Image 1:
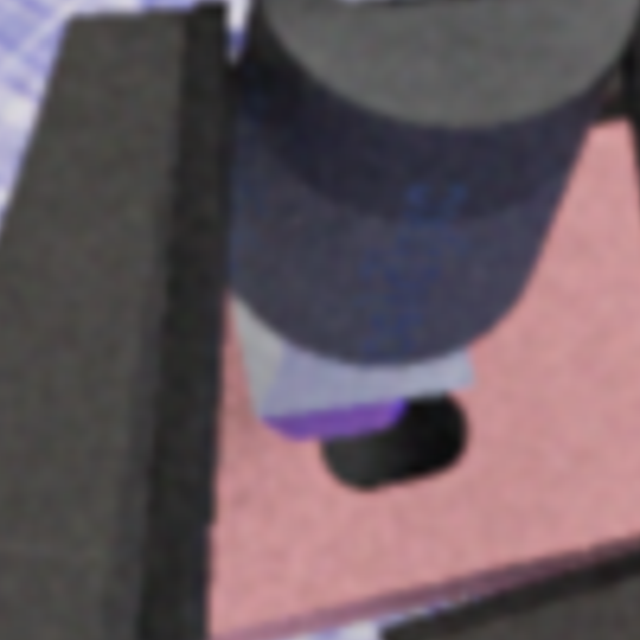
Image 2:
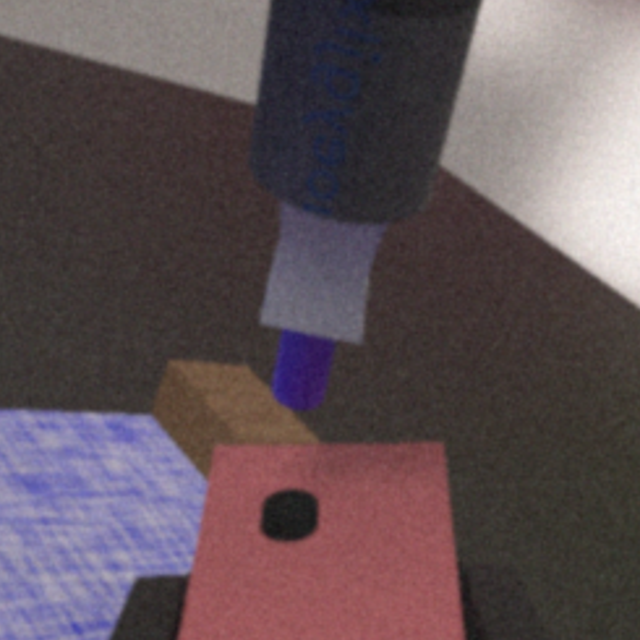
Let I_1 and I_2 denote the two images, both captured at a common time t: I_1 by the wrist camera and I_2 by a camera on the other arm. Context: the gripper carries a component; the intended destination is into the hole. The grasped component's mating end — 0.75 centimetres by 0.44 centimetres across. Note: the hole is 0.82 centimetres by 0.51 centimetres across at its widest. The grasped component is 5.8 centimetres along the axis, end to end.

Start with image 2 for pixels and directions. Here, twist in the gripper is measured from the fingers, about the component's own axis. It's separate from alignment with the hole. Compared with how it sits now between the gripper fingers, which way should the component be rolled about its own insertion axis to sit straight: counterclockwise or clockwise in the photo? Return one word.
clockwise
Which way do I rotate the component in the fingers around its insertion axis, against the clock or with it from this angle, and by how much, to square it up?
With the clock, 9.6°
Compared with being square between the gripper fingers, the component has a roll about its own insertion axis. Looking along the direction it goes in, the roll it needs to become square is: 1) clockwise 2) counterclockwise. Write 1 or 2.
1
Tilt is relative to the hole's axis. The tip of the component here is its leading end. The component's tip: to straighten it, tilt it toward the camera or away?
Toward, by 7.9°.
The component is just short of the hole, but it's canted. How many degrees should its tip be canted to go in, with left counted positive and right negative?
-11.6°
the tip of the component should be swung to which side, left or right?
right
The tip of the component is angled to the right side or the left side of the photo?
It is angled to the left side.
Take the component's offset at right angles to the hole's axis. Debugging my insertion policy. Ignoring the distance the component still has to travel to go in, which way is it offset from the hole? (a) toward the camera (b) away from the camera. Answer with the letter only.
b
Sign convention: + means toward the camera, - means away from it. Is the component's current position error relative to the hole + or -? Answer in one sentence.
The error is -.
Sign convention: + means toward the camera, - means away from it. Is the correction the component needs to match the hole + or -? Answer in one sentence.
The correction is +.
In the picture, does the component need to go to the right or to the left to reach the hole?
It needs to go to the left.
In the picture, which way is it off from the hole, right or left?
right
